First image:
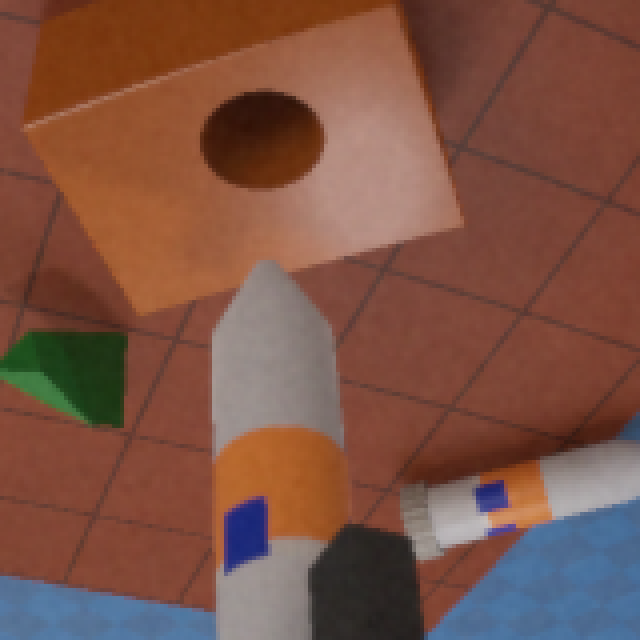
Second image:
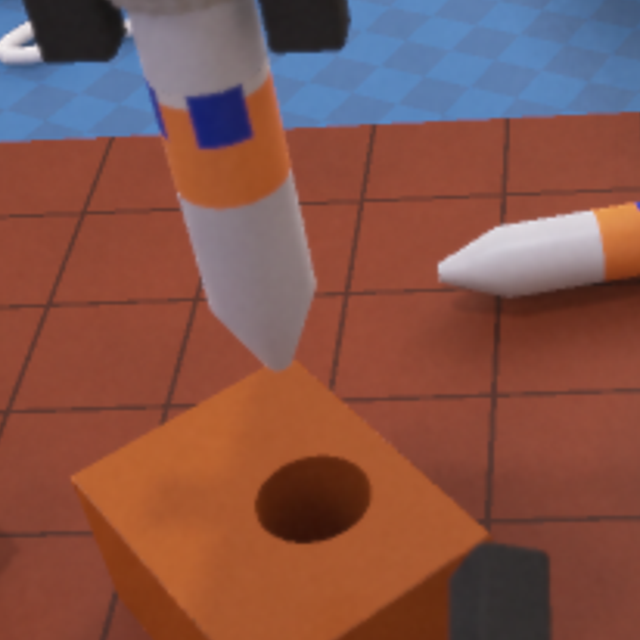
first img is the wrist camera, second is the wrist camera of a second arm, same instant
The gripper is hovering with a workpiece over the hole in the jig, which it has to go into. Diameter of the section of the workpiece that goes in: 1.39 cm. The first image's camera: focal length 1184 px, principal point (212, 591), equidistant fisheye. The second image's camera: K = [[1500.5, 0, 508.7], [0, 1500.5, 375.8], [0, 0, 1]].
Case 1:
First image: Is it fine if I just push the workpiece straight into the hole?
Yes. It's lined up and straight, so slide it straight in.
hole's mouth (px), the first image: (262, 141)
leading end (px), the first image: (267, 269)
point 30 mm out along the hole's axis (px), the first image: (273, 286)
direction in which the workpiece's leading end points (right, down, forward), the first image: [-0.01, -0.84, 0.54]
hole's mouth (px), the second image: (313, 498)
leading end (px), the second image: (279, 361)
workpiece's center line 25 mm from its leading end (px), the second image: (243, 214)
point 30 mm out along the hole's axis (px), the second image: (276, 347)
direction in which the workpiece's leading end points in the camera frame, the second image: [0.08, 0.72, 0.69]
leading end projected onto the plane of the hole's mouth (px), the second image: (312, 495)
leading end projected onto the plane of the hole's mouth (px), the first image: (258, 142)
